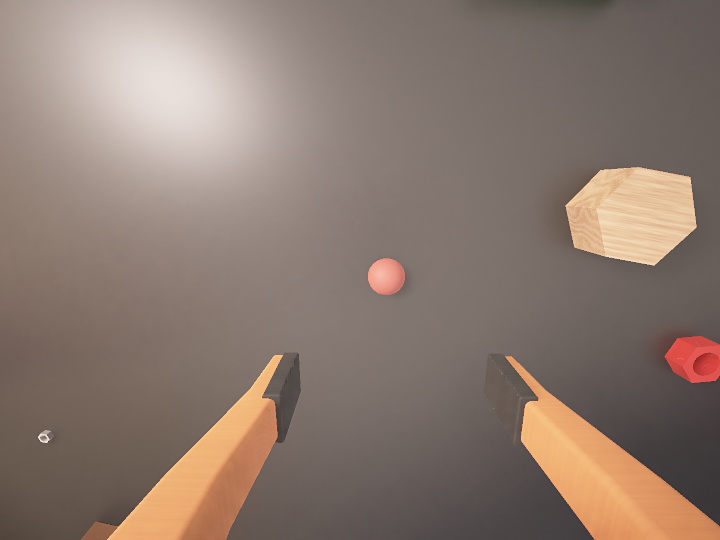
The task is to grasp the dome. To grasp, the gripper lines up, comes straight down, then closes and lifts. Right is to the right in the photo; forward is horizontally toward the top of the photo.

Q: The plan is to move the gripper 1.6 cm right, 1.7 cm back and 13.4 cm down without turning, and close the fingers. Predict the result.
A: A finger catches its edge, and pushes it aside.
